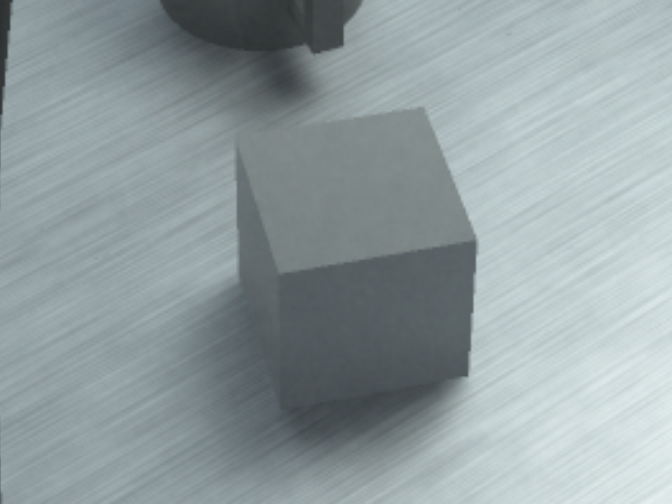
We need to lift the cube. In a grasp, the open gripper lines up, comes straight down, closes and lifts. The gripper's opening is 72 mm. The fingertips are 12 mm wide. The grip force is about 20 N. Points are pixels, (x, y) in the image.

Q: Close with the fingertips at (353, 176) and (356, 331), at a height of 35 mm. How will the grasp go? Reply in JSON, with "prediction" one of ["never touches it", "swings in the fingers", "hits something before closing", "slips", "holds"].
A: {"prediction": "holds"}
